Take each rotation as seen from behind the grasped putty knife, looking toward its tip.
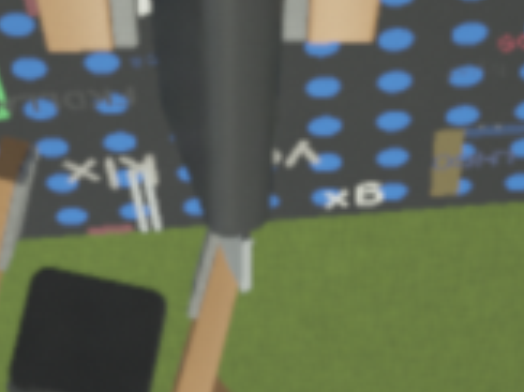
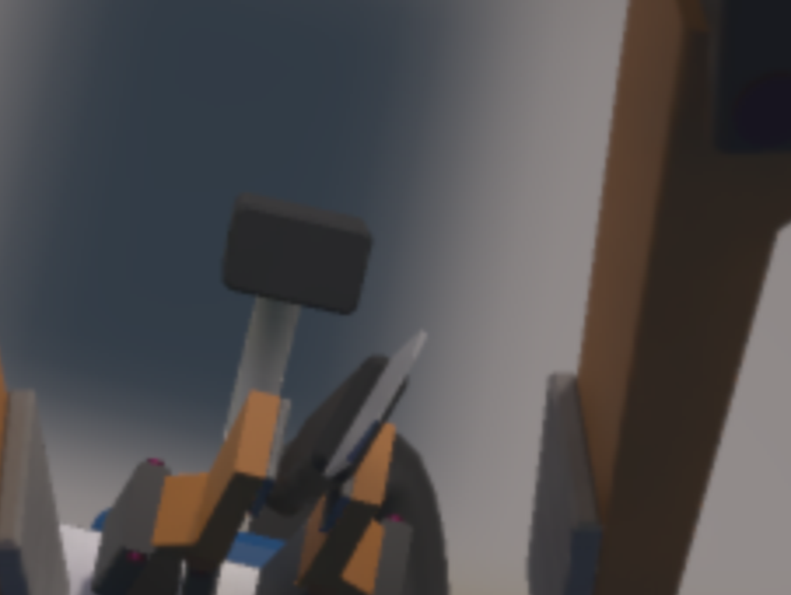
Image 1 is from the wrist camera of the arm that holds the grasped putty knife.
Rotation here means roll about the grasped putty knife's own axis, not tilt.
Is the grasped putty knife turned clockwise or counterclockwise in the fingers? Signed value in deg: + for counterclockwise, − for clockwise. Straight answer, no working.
18.3
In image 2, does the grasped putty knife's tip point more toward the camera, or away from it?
toward
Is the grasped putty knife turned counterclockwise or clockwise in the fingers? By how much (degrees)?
counterclockwise, 18.3°
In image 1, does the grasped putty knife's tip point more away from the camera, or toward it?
away
